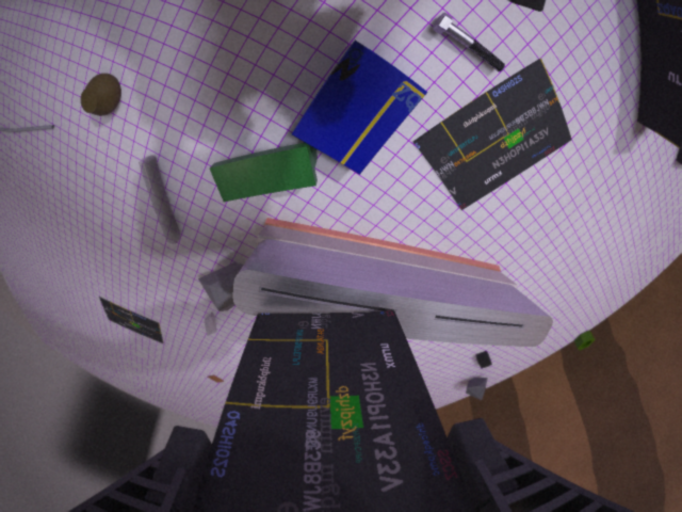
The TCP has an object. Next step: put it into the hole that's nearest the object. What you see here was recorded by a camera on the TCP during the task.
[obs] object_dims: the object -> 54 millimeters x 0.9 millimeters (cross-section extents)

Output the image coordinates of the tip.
[326, 313]
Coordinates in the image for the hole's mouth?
[329, 302]
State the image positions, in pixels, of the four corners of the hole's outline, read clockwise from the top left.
[263, 288], [392, 310], [391, 312], [263, 291]
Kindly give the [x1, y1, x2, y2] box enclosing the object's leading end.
[261, 310, 391, 314]
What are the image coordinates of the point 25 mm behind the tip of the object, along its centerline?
[327, 354]
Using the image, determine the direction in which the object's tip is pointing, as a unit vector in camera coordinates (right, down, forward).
[-0.05, -0.34, 0.94]
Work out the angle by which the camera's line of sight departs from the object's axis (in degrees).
31
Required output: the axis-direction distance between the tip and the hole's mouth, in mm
2.6
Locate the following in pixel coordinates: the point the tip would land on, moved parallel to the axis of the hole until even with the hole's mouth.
[326, 310]
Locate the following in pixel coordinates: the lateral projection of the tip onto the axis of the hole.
[329, 305]
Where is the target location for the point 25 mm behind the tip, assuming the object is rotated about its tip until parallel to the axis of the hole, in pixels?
[327, 354]
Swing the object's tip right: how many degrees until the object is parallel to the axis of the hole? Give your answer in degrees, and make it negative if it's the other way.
0
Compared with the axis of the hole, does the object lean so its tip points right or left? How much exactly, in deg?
0°
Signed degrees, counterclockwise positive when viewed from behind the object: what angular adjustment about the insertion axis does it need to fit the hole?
-12
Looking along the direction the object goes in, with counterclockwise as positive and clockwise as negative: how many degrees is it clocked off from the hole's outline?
12°
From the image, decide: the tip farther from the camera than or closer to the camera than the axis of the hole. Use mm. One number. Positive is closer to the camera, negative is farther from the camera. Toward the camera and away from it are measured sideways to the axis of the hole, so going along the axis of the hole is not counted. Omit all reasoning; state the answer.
-3.7
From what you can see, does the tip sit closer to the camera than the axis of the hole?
no
